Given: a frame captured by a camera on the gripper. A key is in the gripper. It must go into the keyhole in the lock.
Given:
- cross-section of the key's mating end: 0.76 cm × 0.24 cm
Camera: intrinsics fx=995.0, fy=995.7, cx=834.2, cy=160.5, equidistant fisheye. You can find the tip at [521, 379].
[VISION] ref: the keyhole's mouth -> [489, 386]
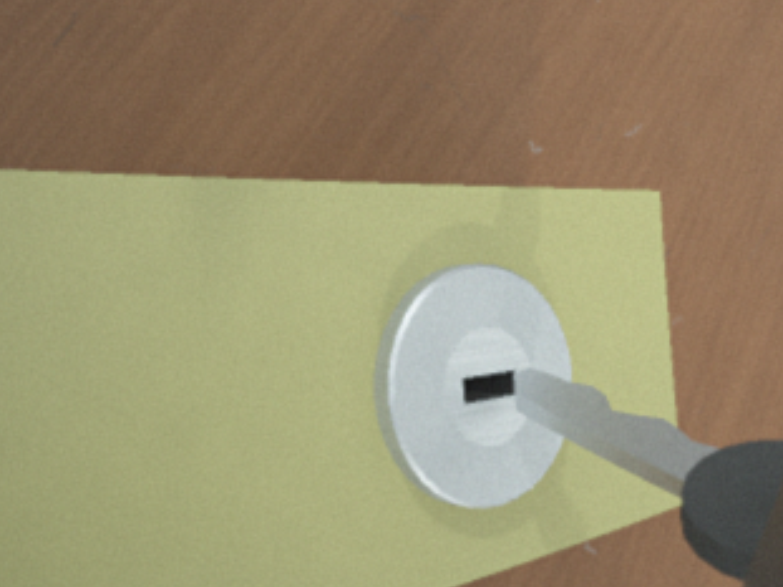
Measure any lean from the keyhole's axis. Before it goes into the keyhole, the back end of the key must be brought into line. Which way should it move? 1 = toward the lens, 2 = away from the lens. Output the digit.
1
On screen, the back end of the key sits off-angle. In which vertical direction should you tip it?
Up
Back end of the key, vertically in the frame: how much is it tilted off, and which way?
19°, down
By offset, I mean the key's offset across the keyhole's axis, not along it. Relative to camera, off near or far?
Far
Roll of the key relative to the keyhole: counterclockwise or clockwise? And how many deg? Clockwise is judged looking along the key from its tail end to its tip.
15° counterclockwise
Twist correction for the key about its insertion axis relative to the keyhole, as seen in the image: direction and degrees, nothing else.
clockwise 15°
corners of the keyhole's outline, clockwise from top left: [461, 377], [514, 369], [516, 394], [463, 404]
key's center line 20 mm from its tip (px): [651, 447]
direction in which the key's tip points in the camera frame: [-0.86, -0.23, 0.46]
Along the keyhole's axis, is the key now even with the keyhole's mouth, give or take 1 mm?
yes
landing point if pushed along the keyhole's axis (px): [517, 379]
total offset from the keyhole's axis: 4.5 mm
